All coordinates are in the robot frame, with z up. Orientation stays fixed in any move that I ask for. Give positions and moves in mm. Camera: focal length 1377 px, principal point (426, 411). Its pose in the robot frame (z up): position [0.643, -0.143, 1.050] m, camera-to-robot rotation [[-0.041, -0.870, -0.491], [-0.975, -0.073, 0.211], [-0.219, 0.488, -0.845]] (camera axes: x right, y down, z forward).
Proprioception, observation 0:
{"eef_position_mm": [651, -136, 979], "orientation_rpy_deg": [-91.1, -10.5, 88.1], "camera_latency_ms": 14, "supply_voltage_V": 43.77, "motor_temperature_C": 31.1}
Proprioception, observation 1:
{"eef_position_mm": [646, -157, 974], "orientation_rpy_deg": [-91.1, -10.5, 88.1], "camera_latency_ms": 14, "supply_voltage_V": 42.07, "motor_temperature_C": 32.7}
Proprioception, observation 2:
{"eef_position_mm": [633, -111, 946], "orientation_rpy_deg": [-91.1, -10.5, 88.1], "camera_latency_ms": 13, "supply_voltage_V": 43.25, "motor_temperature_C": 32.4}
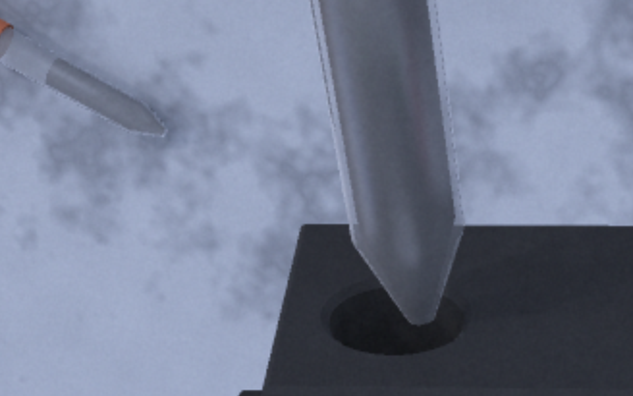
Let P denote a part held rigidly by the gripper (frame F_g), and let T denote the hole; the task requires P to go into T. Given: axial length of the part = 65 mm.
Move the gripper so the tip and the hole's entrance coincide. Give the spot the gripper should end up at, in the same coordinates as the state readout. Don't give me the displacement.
[633, -108, 945]
